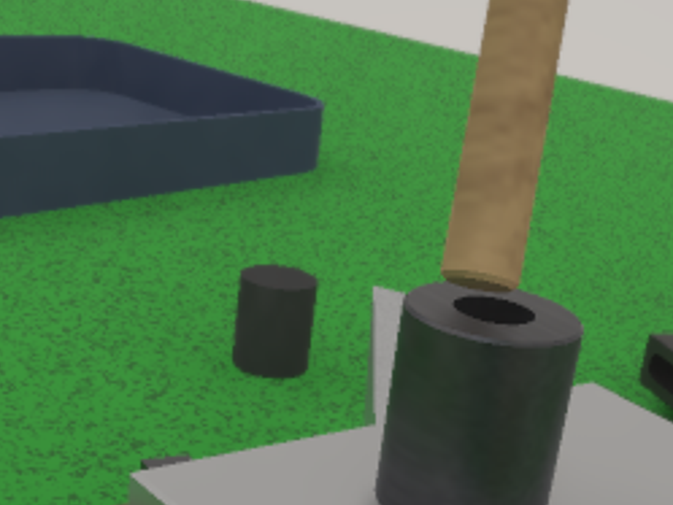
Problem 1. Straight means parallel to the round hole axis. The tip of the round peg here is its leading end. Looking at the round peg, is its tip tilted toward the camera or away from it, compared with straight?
toward
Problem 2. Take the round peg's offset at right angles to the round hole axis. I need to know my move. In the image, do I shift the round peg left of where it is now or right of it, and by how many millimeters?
Right of it, 2 mm
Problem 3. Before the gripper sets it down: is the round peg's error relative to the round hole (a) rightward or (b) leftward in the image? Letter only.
b
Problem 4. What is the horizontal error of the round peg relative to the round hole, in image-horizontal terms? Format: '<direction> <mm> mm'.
left 2 mm
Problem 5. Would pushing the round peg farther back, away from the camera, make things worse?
No
